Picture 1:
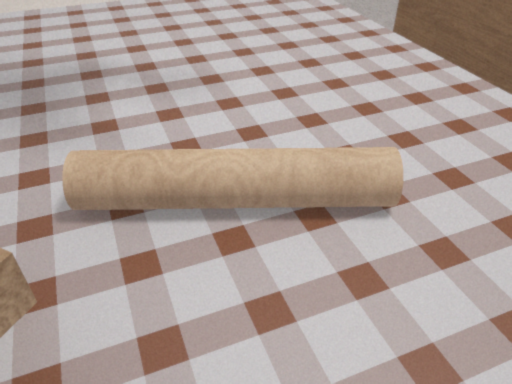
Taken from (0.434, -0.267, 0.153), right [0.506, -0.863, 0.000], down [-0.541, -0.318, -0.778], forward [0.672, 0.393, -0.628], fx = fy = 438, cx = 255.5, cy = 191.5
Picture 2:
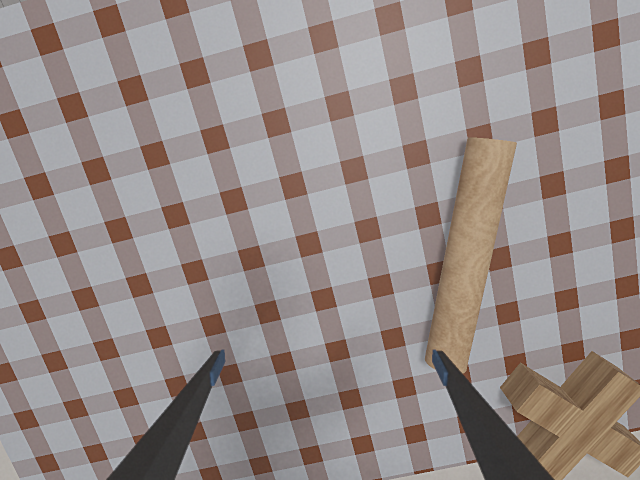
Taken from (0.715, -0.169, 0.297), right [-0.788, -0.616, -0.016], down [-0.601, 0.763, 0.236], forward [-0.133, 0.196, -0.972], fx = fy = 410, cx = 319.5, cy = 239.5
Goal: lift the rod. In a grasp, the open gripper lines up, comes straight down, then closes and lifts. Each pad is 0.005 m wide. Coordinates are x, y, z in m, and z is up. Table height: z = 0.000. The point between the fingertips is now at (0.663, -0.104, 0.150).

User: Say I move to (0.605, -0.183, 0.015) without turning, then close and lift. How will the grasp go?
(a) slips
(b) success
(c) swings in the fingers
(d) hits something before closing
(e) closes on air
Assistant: b

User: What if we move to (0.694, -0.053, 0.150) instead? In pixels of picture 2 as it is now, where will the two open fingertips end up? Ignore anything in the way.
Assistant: (93, 400) and (291, 400)
